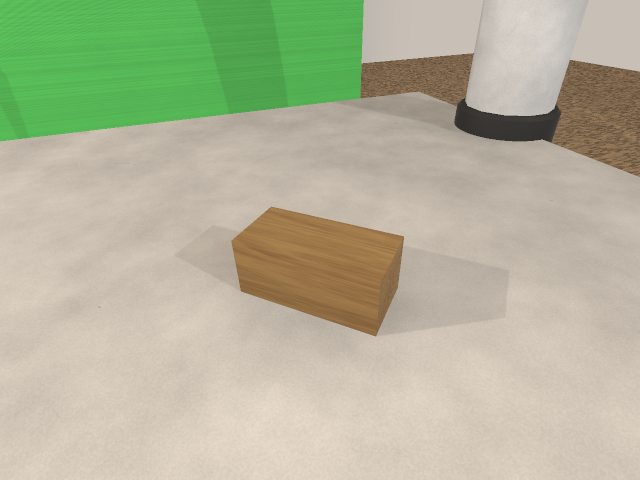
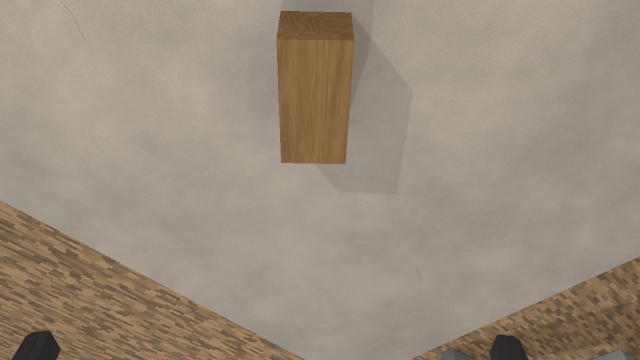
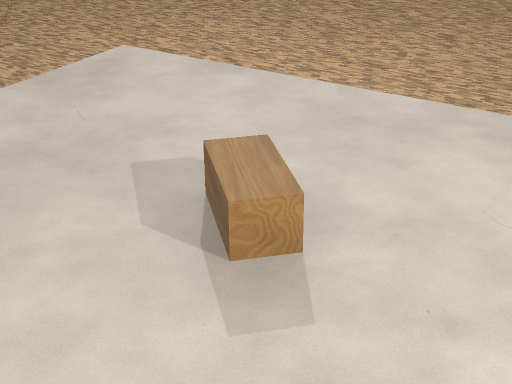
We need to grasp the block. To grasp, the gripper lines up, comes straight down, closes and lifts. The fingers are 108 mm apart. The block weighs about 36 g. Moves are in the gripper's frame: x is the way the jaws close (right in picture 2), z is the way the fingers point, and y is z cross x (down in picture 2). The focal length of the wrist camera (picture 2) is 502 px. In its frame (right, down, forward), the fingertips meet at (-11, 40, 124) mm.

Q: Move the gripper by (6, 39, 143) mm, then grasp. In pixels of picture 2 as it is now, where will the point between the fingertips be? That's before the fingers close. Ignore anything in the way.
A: (310, 131)

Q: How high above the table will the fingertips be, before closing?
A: 10 mm

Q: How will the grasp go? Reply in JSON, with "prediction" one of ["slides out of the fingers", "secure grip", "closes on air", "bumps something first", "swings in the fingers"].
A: {"prediction": "secure grip"}
